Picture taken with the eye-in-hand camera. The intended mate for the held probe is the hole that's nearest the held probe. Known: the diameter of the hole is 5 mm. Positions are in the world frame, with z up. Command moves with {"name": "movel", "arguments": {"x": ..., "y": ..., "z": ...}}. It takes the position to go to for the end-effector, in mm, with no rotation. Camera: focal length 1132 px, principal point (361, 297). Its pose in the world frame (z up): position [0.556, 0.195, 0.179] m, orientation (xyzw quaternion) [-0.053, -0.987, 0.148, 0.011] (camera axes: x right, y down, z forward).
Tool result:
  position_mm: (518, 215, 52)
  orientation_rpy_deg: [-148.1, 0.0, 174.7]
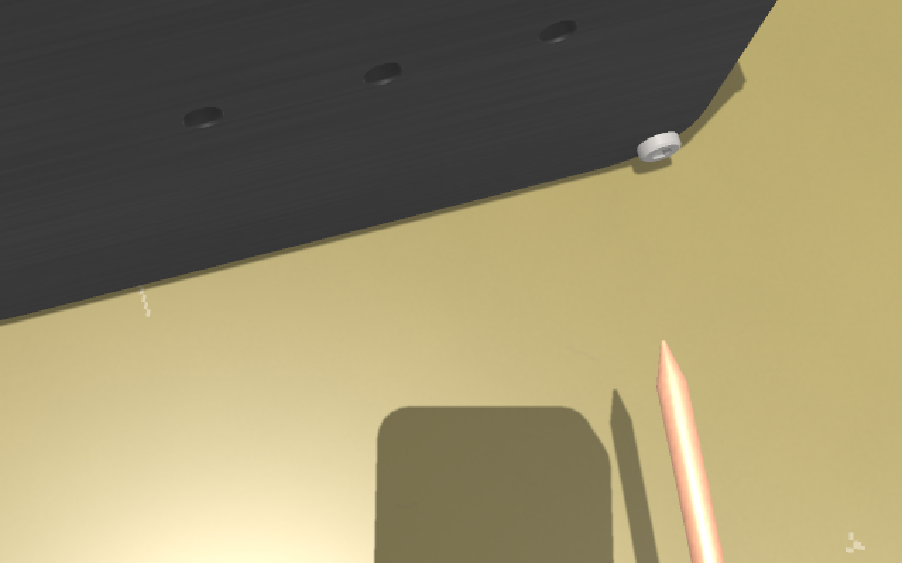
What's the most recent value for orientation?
[-148.1, 0.0, 174.7]

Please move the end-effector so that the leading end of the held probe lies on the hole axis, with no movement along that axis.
{"name": "movel", "arguments": {"x": 518, "y": 215, "z": 54}}
